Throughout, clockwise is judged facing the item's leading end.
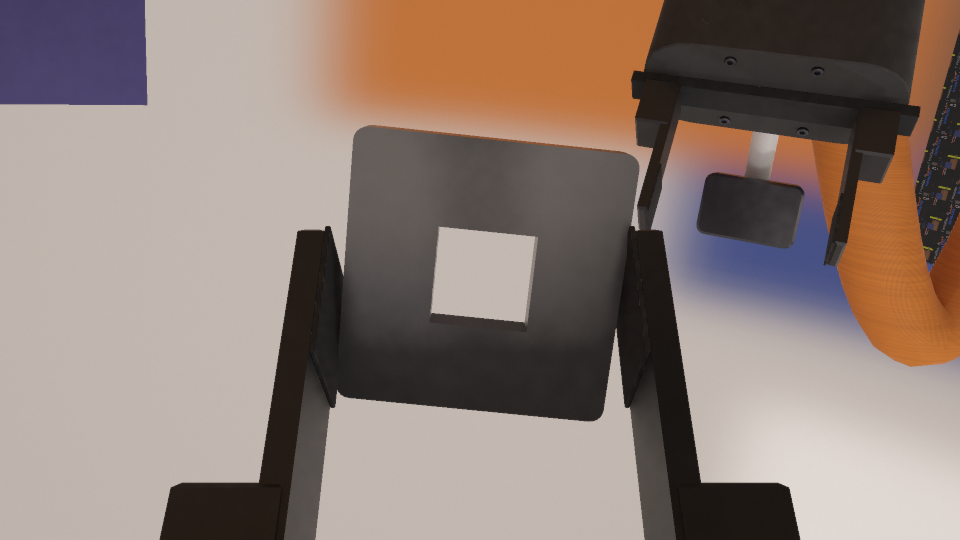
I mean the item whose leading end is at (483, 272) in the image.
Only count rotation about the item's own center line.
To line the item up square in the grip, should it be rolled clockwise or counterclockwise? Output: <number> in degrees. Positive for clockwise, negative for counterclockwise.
6
